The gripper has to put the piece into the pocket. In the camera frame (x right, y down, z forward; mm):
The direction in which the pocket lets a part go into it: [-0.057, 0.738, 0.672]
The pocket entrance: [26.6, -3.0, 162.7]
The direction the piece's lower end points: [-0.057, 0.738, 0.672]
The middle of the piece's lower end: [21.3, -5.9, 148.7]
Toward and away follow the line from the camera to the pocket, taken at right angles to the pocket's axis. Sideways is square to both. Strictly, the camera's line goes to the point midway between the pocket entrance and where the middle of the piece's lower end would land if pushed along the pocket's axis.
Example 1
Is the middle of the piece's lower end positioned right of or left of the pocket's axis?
Left

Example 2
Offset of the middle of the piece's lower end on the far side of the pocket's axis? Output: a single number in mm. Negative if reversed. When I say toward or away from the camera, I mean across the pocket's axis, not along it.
-10

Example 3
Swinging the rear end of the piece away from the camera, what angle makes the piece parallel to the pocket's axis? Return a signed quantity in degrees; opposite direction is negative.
0
